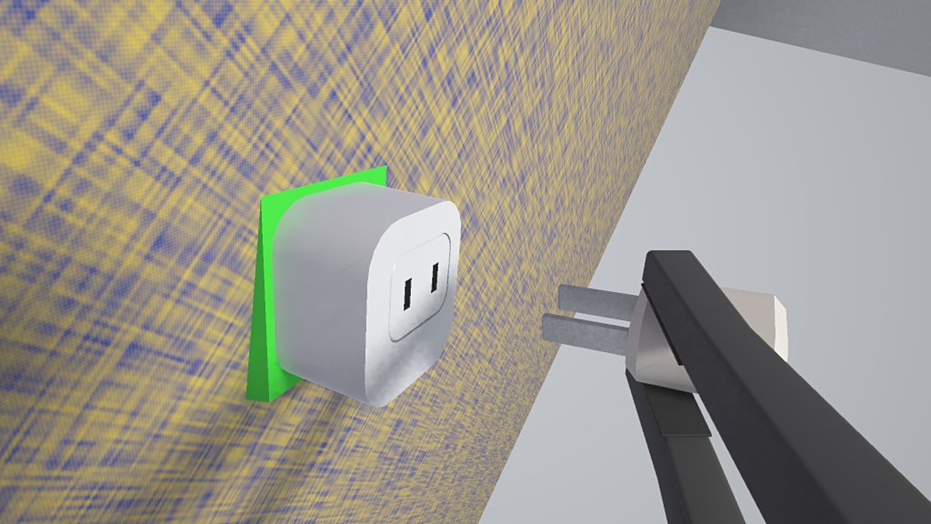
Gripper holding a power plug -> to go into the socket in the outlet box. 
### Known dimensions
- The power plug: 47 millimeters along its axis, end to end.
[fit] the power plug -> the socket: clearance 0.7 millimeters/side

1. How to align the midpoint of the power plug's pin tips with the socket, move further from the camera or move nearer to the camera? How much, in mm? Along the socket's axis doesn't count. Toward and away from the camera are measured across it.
4.3 mm nearer

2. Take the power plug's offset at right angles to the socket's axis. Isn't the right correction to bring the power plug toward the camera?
Yes

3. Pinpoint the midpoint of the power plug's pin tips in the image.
(551, 310)

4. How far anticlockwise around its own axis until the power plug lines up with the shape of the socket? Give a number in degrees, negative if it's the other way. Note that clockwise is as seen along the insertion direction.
-11

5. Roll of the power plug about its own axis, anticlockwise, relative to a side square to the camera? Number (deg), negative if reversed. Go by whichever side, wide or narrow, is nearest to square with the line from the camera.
+35

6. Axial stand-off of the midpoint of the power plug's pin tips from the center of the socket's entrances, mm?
31.3 mm

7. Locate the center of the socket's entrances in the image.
(421, 285)

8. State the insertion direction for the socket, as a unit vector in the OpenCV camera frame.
[-0.89, -0.23, 0.39]

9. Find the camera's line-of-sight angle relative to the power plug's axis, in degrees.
76

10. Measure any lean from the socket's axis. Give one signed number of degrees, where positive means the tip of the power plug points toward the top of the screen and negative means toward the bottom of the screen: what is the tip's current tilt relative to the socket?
-6

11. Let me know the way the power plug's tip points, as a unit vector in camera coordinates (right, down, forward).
[-0.91, -0.13, 0.38]

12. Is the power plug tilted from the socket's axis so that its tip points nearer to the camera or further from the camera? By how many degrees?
0°

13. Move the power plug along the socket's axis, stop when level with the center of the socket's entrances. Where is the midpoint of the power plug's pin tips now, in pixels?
(432, 277)
